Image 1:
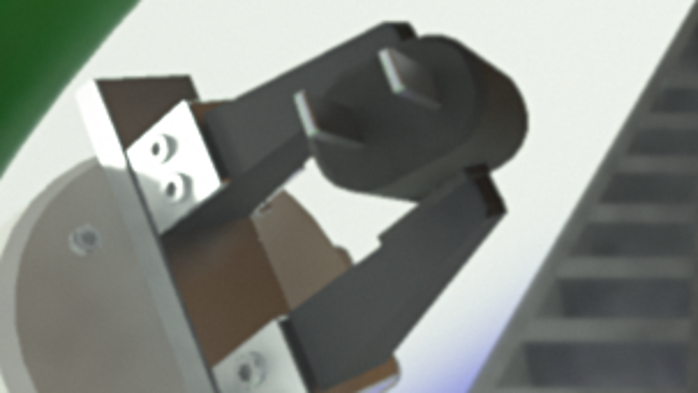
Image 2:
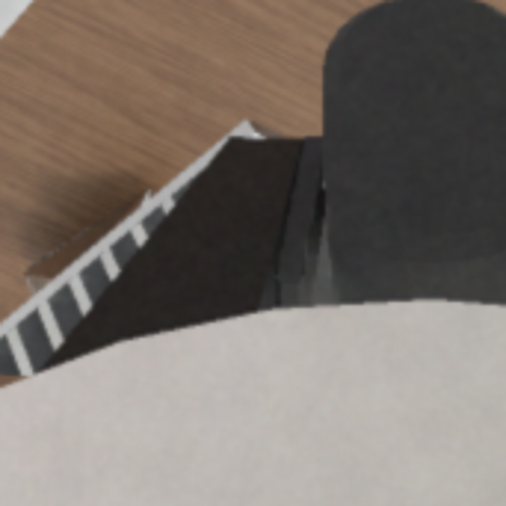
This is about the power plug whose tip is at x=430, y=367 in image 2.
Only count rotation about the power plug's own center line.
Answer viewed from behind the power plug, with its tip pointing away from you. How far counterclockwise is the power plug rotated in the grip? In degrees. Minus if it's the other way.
5
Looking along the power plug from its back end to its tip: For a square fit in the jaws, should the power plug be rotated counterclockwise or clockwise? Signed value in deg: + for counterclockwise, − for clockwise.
-5
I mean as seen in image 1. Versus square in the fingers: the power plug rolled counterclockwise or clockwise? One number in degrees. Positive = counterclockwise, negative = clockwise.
-5
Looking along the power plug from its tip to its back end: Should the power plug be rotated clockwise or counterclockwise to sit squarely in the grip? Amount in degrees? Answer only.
Counterclockwise, 5°
